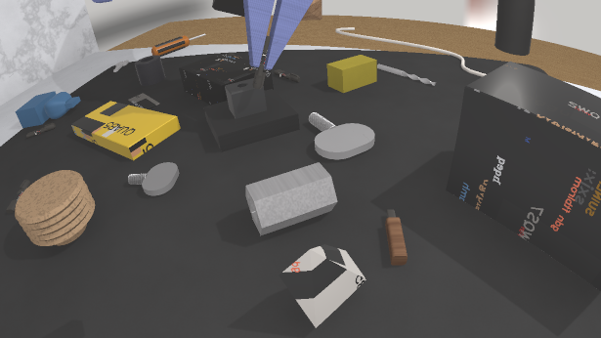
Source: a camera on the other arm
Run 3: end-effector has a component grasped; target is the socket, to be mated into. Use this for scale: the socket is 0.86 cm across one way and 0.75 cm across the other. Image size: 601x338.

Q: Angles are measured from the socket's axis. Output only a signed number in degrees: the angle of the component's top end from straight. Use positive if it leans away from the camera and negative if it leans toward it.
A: 18.9
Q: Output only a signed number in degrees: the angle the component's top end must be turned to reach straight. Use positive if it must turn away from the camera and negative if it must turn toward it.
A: -18.9
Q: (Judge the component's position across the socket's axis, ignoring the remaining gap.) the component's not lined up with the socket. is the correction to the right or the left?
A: to the left
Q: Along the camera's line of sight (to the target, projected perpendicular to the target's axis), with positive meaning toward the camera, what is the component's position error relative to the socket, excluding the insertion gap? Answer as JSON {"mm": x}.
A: {"mm": 15.3}
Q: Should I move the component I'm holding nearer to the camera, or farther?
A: I should move it farther.
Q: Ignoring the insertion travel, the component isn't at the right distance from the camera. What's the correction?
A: Move it farther from the camera.
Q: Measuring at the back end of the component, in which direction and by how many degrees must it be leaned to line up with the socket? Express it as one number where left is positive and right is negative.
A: +21.4°
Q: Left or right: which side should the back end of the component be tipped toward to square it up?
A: Left
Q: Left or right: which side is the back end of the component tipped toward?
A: Right
